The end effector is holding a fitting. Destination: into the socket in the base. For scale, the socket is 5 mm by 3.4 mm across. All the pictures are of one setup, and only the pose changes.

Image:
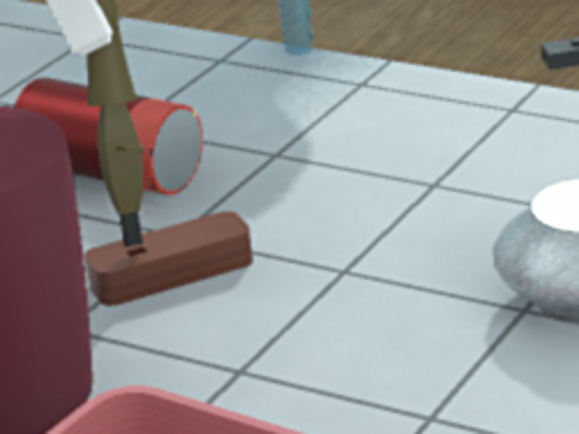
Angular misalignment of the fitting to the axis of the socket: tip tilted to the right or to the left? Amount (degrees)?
0 degrees

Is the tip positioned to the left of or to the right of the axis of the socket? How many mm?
Left, 0.5 mm

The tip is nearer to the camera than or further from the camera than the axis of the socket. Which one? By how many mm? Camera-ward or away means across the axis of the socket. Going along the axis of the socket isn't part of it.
Nearer, 1.5 mm

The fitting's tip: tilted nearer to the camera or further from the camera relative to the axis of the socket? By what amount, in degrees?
Nearer, 20 degrees

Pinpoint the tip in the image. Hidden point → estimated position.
(133, 245)

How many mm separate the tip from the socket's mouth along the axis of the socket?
2.8 mm

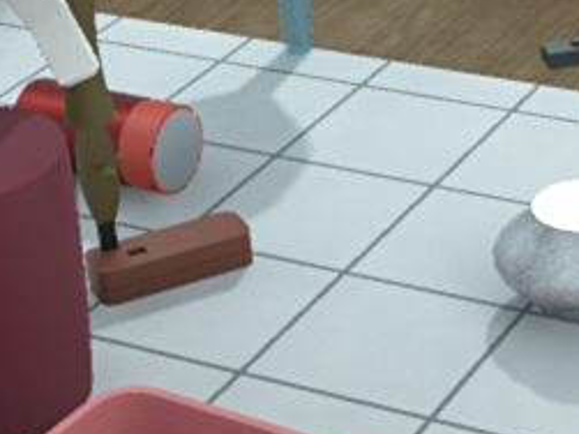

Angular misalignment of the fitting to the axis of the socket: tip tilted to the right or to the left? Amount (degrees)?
0 degrees

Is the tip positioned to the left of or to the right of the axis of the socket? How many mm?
Left, 6.8 mm

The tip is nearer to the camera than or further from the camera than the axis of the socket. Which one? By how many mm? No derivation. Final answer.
Further, 3.4 mm

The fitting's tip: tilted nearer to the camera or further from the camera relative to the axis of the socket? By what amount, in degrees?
0 degrees

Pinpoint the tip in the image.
(109, 248)

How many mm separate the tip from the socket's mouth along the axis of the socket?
0.2 mm

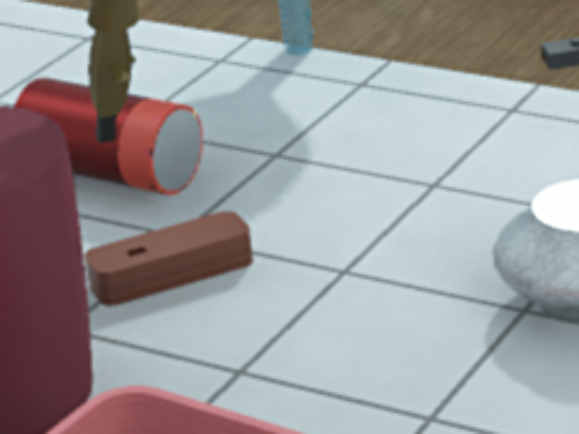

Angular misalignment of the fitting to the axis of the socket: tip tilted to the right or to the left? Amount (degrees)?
Left, 9 degrees

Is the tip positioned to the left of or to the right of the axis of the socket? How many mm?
Left, 3.8 mm

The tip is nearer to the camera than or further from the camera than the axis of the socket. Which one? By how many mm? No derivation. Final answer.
Further, 6.0 mm

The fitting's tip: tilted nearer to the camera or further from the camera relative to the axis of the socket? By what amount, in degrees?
Further, 14 degrees

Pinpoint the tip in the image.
(105, 138)

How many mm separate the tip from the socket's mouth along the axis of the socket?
30.4 mm
